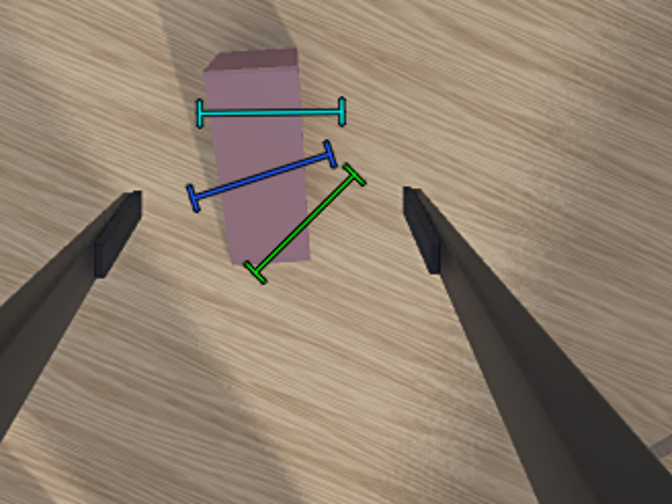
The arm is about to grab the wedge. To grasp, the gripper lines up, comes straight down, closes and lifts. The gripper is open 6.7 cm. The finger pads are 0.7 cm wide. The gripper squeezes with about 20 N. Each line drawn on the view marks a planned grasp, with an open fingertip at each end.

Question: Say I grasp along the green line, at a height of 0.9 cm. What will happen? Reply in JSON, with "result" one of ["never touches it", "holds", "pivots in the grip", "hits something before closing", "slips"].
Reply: {"result": "slips"}
